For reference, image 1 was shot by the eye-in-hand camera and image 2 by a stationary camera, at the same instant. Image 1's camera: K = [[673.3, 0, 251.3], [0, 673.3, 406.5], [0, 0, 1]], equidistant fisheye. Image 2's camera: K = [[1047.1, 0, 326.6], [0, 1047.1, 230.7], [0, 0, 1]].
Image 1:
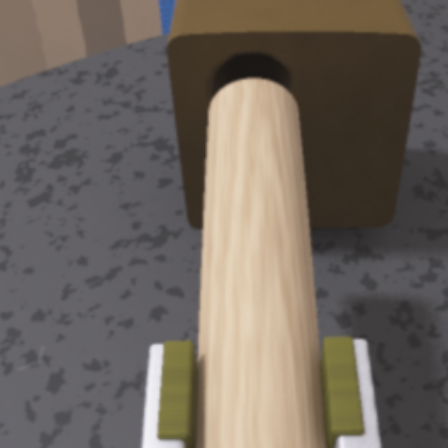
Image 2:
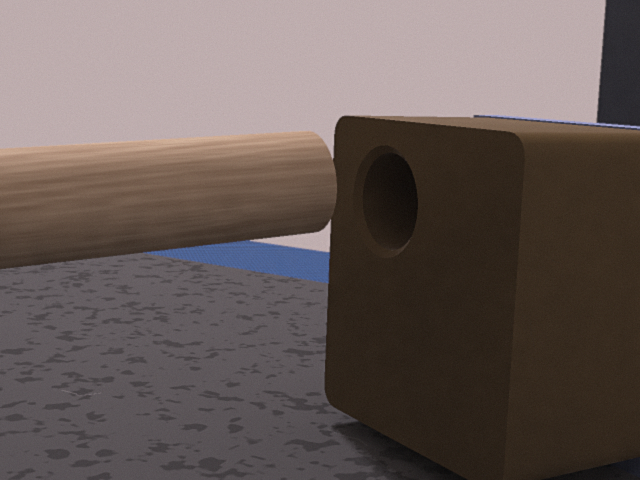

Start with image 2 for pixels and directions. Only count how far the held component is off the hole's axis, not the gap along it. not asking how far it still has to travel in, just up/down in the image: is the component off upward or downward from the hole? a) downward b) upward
b

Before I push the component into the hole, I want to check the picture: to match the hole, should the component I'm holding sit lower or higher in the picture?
lower

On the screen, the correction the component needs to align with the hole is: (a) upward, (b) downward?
(b) downward

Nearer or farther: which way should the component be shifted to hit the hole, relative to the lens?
Farther

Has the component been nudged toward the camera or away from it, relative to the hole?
Toward it

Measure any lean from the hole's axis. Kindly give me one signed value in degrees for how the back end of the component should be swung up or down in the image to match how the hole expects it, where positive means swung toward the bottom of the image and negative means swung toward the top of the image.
-3°

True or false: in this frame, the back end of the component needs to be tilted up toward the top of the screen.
True

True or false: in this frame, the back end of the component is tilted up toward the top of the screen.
False
